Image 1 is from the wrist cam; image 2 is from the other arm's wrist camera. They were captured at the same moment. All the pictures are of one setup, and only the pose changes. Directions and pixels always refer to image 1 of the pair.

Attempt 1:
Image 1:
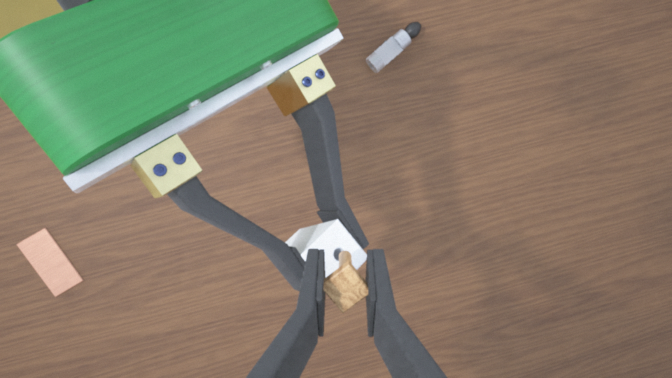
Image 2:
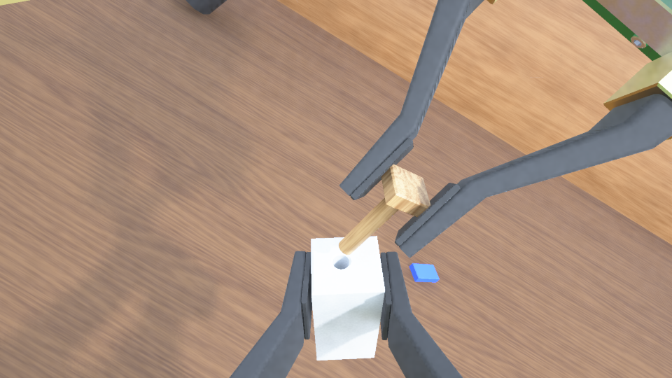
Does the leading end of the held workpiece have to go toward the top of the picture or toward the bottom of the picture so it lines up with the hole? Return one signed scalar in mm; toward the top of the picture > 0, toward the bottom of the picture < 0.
1.0
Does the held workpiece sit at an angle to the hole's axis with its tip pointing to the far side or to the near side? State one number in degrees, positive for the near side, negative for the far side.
-26.1
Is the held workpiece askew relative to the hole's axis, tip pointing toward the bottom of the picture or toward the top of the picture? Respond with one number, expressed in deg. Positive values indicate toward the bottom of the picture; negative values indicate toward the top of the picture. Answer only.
-19.2
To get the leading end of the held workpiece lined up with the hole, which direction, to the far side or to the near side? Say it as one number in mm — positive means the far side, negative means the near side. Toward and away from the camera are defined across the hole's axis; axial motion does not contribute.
1.0
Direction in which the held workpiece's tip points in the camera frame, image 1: [0.02, -0.17, 0.99]
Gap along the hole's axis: 7.4 mm

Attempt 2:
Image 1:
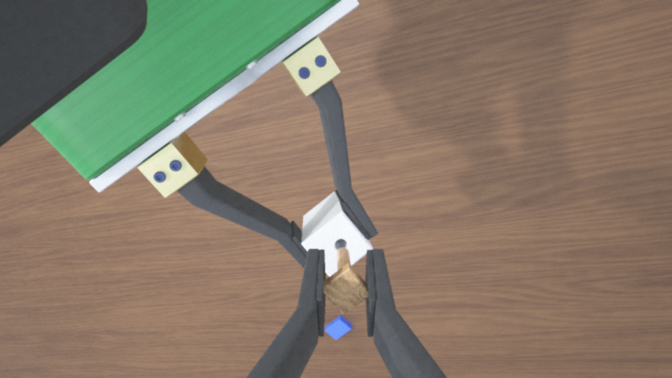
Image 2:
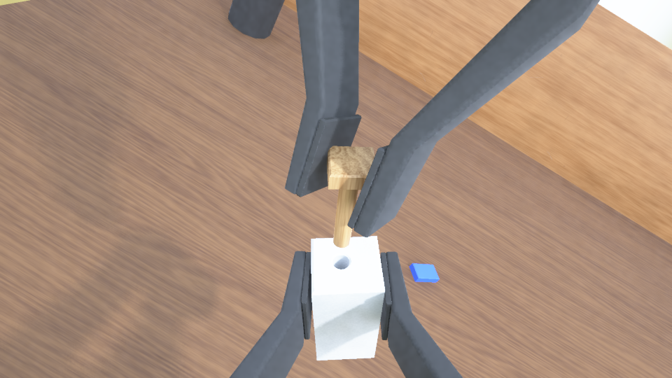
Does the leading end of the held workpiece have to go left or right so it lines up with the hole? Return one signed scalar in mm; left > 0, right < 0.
-0.1
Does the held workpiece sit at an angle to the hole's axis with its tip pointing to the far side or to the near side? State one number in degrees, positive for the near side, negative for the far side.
3.2
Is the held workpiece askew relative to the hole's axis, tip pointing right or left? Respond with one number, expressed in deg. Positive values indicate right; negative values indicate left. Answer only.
3.4
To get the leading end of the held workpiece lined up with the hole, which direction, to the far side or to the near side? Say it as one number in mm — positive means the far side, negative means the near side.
0.1
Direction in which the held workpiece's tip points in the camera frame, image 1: [-0.01, -0.24, 0.97]
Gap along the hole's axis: 11.6 mm

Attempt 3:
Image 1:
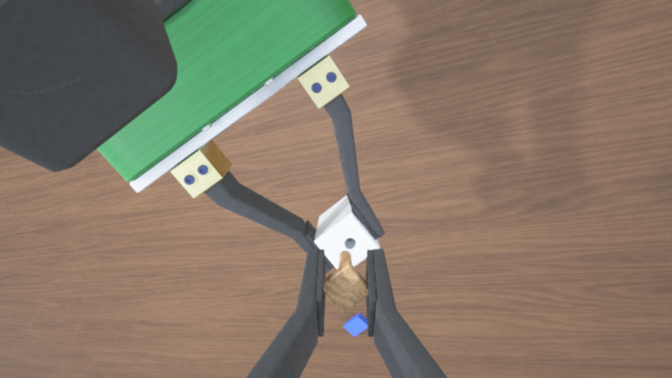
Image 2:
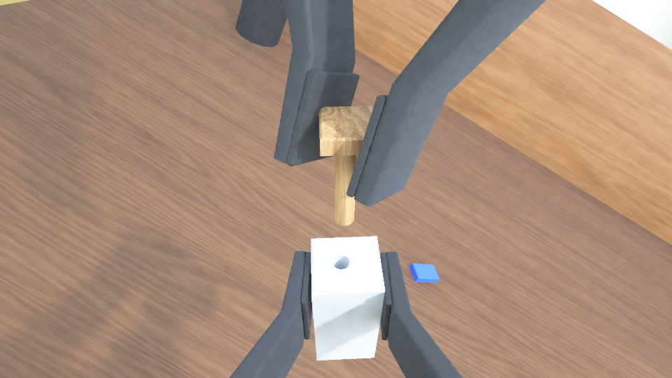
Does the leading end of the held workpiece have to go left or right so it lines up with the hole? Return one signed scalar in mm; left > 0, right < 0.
-2.8
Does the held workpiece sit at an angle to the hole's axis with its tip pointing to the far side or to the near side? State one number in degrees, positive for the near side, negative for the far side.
0.0
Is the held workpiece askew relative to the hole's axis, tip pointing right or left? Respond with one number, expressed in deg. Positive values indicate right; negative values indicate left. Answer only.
0.3
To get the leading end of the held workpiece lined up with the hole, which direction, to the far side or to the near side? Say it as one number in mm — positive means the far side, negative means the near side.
3.3
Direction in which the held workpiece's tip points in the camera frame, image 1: [0.02, -0.17, 0.99]
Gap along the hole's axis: 28.1 mm

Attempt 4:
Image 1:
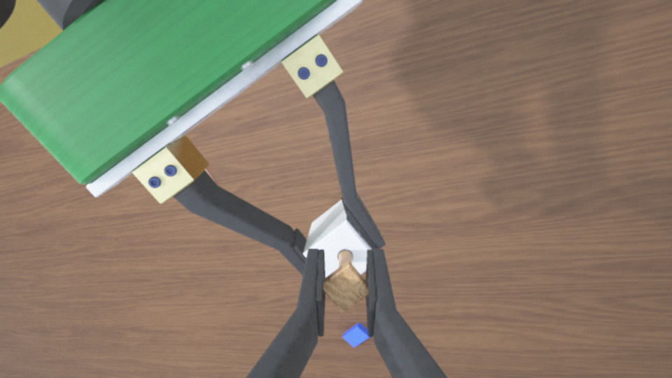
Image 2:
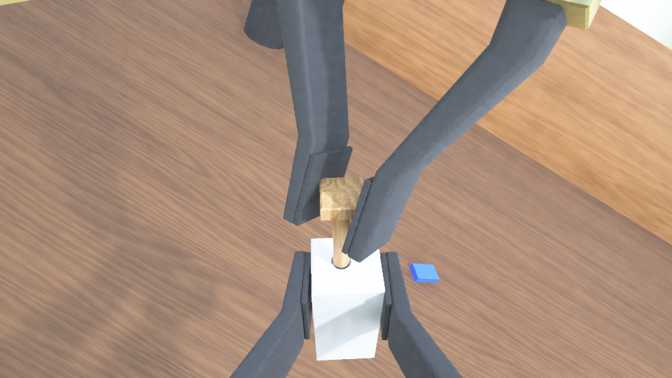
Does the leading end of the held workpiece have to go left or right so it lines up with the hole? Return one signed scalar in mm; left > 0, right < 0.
0.0
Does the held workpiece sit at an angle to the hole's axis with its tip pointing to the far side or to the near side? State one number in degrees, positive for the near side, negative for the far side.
0.0
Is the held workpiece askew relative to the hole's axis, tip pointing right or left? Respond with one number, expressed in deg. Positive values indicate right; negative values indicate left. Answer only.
0.0
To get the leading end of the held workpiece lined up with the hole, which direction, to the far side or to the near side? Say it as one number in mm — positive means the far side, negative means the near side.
0.0
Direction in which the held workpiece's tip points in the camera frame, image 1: [0.02, -0.17, 0.99]
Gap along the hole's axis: 0.1 mm

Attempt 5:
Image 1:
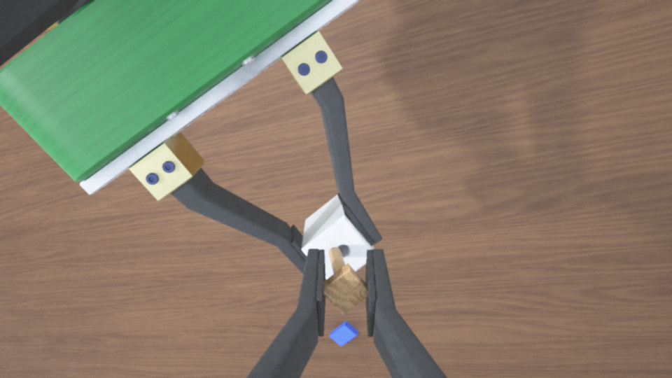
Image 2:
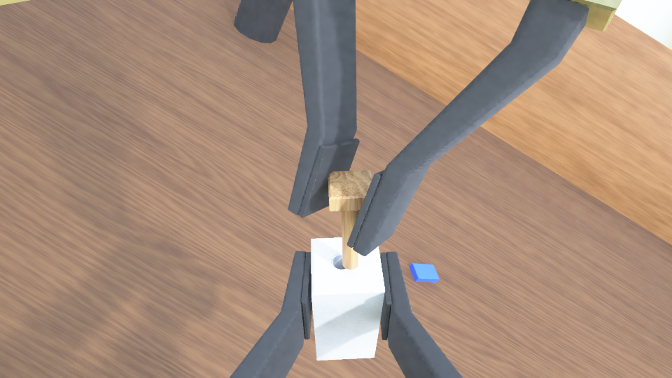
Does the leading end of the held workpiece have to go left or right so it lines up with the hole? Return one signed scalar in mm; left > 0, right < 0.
-3.9
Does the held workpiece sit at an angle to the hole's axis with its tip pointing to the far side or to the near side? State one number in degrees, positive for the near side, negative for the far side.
5.8
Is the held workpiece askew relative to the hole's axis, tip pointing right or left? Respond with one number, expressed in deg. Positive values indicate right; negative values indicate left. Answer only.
-4.3
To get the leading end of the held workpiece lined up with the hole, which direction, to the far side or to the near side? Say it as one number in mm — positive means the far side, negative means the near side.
0.7
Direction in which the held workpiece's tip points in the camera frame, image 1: [-0.13, -0.25, 0.96]
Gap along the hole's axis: 2.2 mm
